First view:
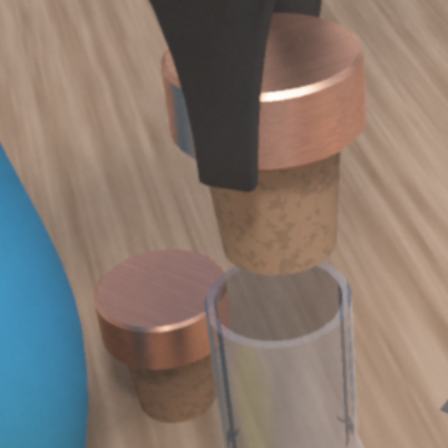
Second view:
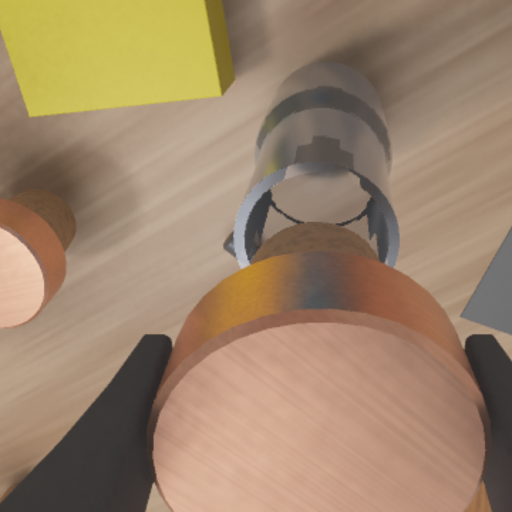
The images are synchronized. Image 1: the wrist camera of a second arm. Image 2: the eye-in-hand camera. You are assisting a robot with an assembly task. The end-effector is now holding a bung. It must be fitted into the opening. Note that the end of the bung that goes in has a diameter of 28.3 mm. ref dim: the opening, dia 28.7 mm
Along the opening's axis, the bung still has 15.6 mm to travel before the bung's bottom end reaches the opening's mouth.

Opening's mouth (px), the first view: (278, 298)
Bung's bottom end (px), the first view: (280, 242)
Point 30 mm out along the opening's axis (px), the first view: (268, 187)
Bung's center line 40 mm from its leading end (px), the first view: (264, 74)
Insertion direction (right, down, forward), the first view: [0.00, 0.81, 0.58]
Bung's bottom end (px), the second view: (315, 286)
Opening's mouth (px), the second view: (316, 243)
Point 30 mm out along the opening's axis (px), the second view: (310, 322)
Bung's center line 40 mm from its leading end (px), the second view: (318, 435)
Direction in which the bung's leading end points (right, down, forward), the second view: [-0.01, -0.49, 0.87]
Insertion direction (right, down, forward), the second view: [0.03, -0.51, 0.86]
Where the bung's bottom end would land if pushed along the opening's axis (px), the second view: (318, 250)
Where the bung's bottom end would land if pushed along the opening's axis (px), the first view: (284, 298)

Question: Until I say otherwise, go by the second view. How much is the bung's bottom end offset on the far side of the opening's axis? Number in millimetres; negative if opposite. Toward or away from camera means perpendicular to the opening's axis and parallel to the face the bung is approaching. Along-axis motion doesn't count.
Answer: 1.4

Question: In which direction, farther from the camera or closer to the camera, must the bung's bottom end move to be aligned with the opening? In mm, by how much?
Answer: Closer, 1.4 mm

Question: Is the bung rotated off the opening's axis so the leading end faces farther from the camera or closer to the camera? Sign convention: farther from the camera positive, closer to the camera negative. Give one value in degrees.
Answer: 1

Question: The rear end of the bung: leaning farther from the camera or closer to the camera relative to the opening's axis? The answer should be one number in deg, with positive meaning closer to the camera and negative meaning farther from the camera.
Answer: 1

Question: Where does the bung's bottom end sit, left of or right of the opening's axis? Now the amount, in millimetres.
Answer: Right, 0.5 mm

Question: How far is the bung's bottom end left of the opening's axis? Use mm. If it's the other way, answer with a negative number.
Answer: -0.5
